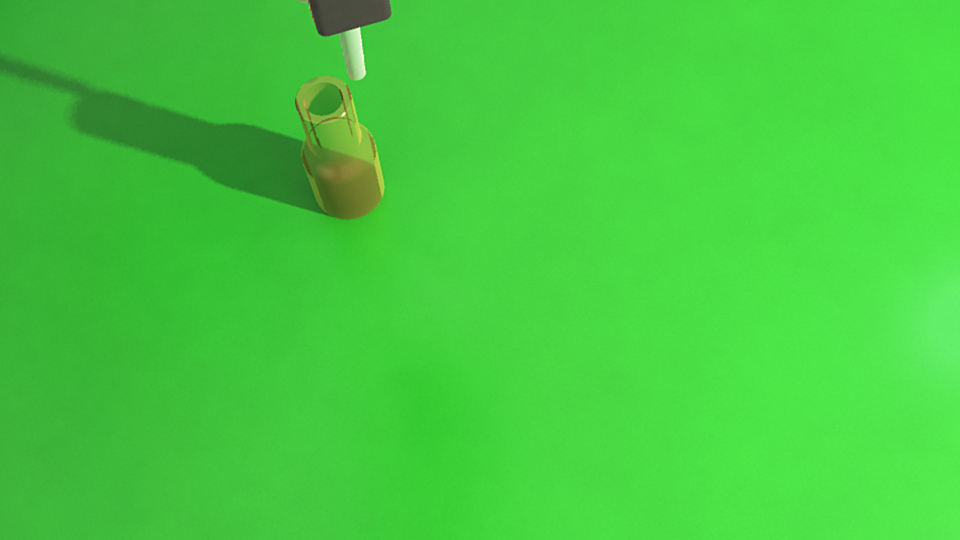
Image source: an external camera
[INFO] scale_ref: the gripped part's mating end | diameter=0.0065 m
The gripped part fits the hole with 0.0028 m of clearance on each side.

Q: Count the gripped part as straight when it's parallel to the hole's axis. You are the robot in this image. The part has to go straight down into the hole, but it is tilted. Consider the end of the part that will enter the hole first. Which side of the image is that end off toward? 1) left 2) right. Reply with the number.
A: 1
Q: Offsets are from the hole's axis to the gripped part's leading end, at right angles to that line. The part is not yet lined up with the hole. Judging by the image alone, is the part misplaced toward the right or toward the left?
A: Toward the right
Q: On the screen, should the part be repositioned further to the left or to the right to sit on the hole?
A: It should be repositioned further to the left.
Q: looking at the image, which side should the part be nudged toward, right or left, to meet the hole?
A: left
